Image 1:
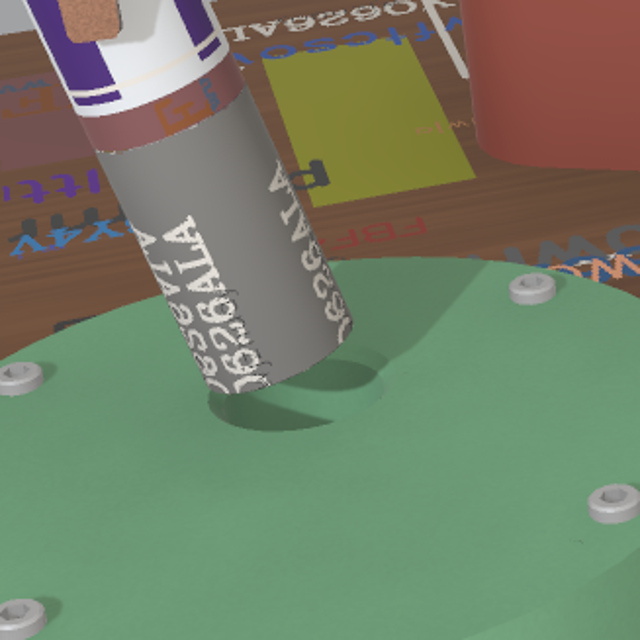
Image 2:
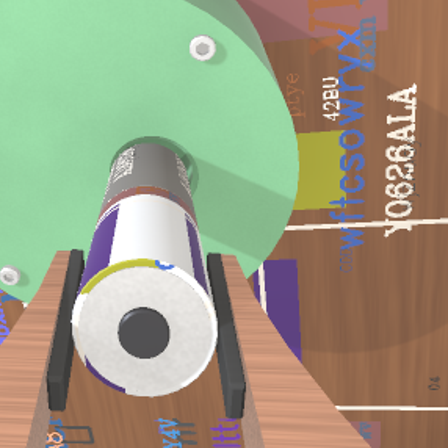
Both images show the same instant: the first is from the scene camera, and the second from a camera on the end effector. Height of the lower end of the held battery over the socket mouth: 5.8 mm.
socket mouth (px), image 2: (153, 175)
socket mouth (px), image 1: (302, 385)
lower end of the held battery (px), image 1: (281, 353)
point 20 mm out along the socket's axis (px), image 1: (281, 252)
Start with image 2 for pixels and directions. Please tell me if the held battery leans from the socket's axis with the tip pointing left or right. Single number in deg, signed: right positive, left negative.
-1.7
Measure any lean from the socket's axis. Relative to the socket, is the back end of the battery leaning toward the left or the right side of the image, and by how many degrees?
Toward the right side, 1.7 degrees
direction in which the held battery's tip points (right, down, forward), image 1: [0.31, 0.88, 0.35]
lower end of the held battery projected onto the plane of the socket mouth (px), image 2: (150, 169)
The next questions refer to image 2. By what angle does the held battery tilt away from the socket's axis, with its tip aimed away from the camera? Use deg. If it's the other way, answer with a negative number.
+15.2
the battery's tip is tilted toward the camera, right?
no
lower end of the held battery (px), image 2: (148, 180)
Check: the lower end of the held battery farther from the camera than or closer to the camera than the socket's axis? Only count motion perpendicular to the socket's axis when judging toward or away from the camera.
closer
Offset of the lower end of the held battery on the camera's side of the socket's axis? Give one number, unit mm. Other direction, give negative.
+2
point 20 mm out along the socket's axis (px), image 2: (148, 219)
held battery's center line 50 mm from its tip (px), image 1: (126, 23)
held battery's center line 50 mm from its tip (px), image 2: (145, 265)
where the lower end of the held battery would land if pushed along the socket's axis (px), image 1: (286, 391)
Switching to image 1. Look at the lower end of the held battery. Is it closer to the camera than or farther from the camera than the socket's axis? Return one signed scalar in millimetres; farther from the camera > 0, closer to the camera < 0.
-1
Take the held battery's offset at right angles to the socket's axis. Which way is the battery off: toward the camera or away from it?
Toward the camera, 1 mm.
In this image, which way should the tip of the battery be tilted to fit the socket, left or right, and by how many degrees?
Left, 14.6 degrees
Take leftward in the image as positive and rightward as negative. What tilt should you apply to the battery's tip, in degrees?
14.6°
